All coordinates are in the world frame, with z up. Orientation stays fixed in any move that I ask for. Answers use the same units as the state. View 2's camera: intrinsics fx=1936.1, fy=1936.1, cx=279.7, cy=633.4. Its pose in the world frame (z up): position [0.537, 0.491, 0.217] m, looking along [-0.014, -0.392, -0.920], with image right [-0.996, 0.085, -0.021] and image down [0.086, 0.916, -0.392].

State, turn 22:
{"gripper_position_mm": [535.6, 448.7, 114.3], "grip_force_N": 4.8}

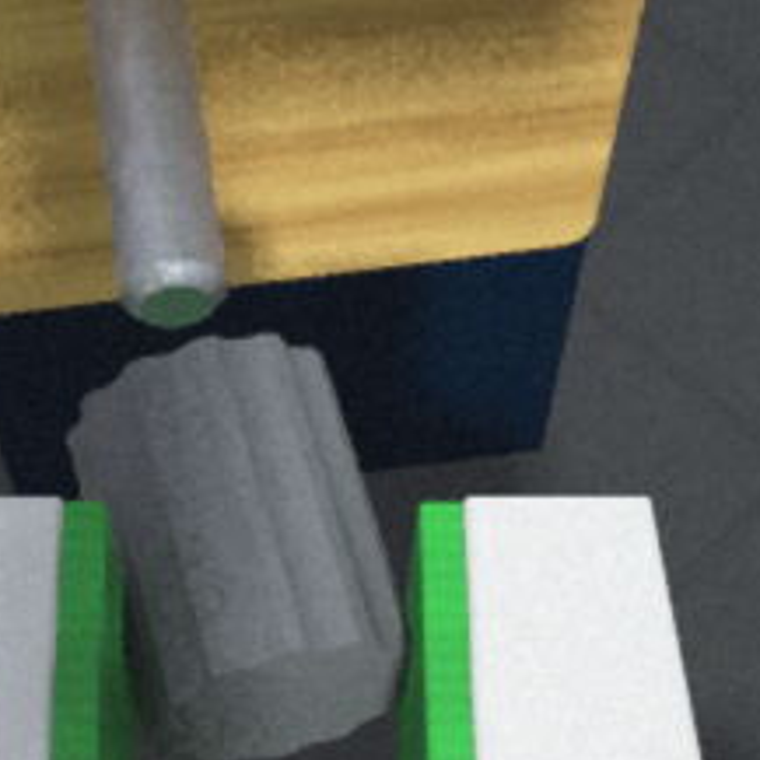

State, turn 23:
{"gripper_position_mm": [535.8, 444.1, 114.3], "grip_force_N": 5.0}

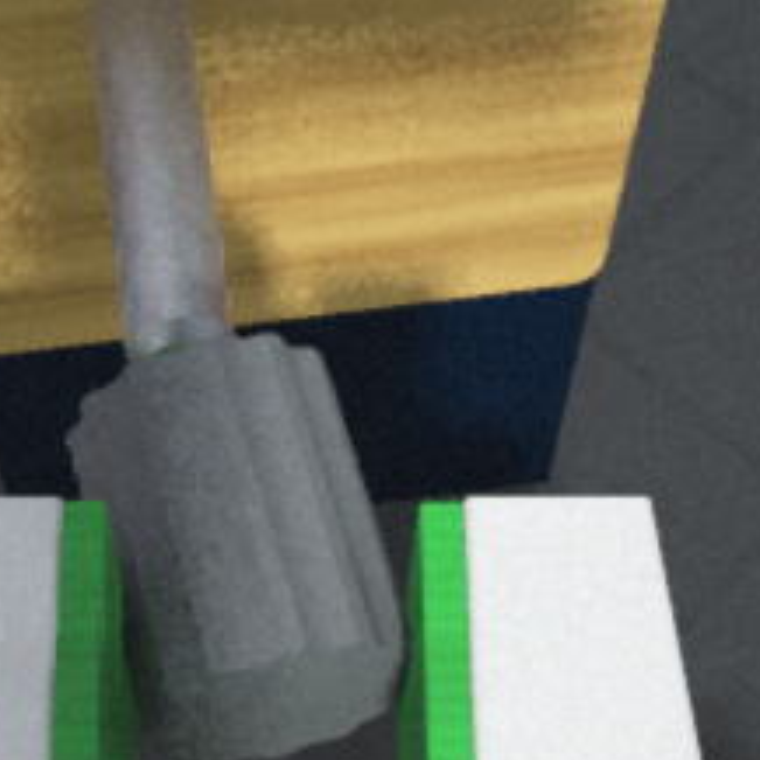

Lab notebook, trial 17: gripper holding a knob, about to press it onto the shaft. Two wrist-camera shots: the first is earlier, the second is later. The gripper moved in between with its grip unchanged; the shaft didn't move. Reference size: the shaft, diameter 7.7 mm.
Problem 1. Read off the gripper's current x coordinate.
535.8 mm
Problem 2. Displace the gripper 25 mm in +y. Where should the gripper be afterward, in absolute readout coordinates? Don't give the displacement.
[535.8, 469.1, 114.3]
